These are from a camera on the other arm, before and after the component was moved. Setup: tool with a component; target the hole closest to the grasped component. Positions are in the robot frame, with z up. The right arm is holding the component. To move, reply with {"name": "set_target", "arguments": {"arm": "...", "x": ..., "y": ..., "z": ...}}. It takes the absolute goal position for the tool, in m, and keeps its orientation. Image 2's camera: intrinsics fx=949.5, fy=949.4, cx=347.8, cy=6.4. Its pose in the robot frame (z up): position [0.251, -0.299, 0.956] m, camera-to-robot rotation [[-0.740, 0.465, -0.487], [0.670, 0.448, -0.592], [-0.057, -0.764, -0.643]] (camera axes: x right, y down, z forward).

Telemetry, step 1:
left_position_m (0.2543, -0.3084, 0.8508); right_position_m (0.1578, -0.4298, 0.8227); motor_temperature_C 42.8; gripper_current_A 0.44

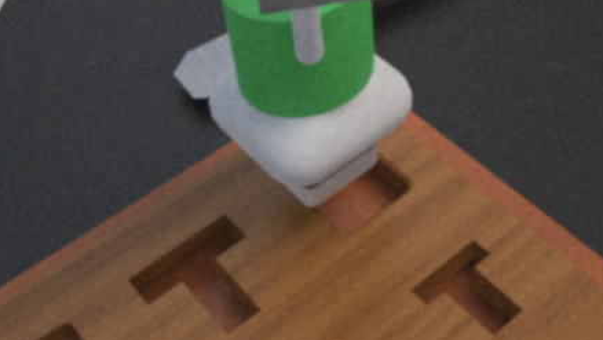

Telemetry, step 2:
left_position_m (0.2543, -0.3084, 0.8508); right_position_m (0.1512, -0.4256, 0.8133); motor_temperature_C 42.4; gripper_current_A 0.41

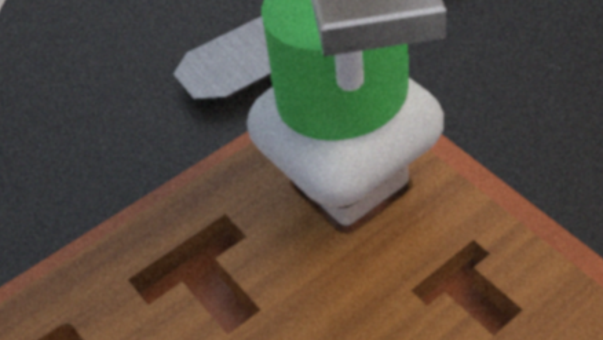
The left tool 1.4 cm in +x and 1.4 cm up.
{"name": "set_target", "arguments": {"arm": "left", "x": 0.2683, "y": -0.3084, "z": 0.8648}}
